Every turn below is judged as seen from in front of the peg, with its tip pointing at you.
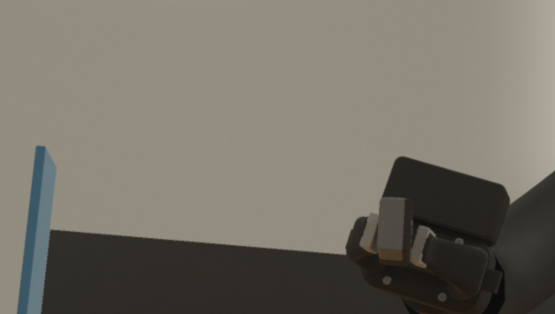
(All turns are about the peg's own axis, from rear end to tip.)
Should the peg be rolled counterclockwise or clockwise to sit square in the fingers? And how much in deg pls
15° clockwise
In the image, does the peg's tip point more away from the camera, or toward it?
toward
